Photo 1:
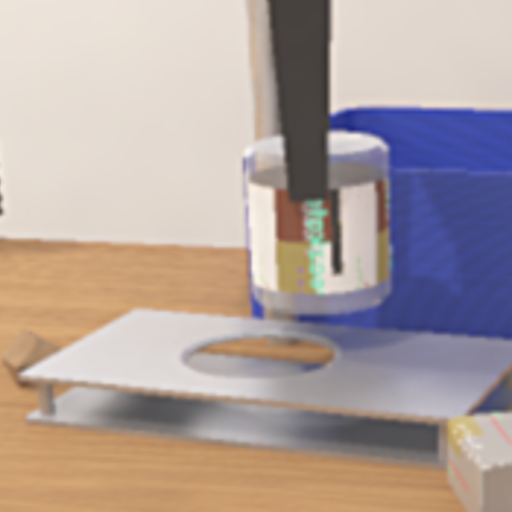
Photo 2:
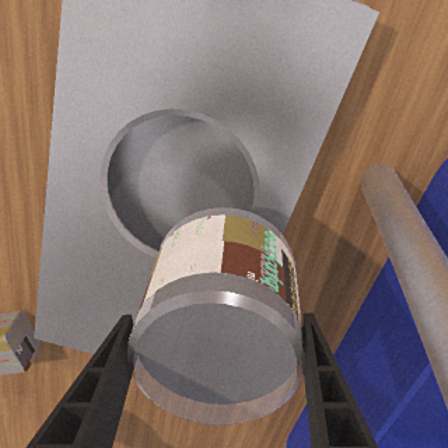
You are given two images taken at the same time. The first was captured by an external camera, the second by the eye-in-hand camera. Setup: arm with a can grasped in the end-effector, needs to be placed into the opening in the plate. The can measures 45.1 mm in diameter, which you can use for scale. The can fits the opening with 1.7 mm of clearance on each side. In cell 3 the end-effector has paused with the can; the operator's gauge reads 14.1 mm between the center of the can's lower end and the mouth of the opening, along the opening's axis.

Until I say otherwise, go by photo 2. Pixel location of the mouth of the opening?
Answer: (180, 194)
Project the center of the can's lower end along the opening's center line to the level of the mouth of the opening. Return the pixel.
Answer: (228, 248)
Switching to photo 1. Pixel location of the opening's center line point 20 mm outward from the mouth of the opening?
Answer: (257, 293)
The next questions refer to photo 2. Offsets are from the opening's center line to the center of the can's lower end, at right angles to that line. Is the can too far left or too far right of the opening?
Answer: right
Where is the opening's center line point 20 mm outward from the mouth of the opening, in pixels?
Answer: (171, 221)
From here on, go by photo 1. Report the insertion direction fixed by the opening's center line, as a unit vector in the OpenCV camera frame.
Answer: [0.02, 0.88, 0.47]
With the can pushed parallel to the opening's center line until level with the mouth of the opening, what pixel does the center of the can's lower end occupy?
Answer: (323, 339)
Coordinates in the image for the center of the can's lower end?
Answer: (322, 297)
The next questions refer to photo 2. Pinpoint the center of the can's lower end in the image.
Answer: (226, 269)
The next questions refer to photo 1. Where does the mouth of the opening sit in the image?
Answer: (260, 353)
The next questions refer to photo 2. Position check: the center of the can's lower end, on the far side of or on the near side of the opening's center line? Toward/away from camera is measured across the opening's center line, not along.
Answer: far side
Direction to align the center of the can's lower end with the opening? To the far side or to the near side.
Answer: near side
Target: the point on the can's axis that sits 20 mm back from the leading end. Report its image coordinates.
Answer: (222, 304)
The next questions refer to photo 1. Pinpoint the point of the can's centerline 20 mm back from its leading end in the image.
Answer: (319, 236)
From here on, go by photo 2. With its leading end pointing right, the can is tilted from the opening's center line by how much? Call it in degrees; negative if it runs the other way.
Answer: 0.1
